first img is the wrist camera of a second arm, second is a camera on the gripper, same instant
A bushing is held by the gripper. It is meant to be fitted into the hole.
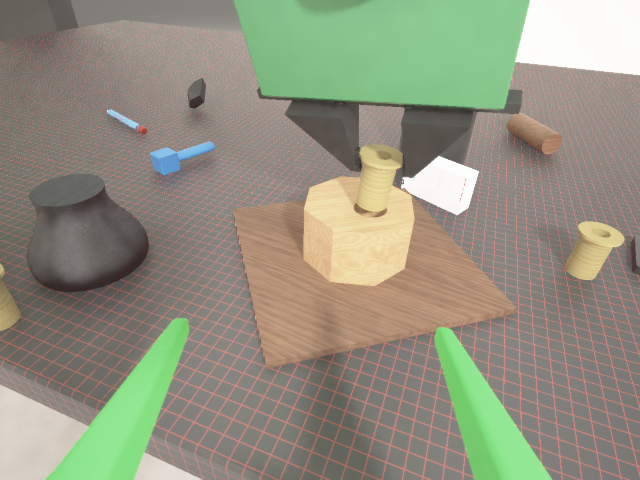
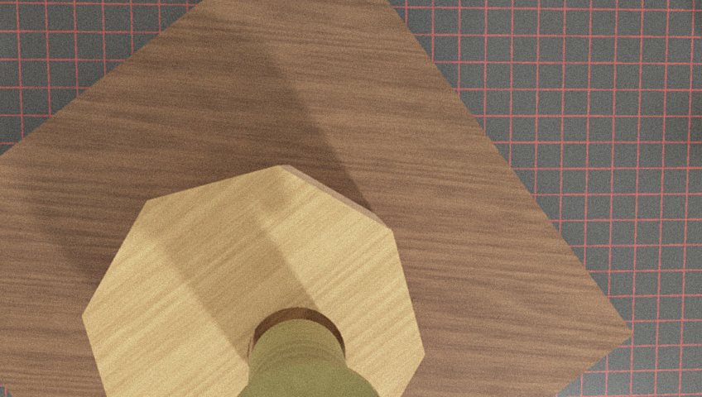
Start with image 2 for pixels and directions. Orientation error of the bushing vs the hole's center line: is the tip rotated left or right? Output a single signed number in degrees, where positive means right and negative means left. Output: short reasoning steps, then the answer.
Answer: Tip at [297, 364]
10 mm back along its center line: [299, 384]
If it were straight, that would be at [294, 383]
The difference has a component of 4.9 px right
At about 5.1 px/mm, that's 4.9 / 5.1 = 1.0 mm
Its back end leans asin(1.0 / 10) = 6° that way, so its tip points left
Final answer: -6
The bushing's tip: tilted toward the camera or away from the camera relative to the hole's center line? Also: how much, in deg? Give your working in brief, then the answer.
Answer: If it were straight, the bushing would be seen about 21° from end-on
It's seen about 22° from end-on
Its back end leans 22 - 21 = 1° away from the camera, so its tip points toward the camera
Final answer: toward, 1 degree
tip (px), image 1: [371, 202]
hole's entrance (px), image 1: [370, 208]
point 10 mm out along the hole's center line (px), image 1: [372, 194]
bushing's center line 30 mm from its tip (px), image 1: [381, 160]
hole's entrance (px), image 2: [296, 355]
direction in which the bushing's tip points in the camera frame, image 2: [-0.15, -0.09, 0.99]
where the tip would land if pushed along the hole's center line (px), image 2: [298, 356]
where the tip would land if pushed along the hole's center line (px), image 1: [370, 208]
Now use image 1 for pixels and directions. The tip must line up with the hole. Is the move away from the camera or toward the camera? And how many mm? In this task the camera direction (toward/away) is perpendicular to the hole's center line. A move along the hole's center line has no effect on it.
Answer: away, 0.4 mm
